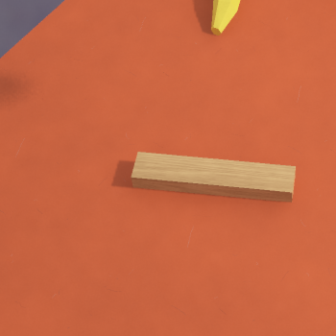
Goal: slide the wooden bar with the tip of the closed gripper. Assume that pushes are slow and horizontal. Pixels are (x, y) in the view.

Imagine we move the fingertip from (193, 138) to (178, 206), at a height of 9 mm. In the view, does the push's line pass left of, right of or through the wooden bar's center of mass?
Left of it

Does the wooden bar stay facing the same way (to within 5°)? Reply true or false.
false
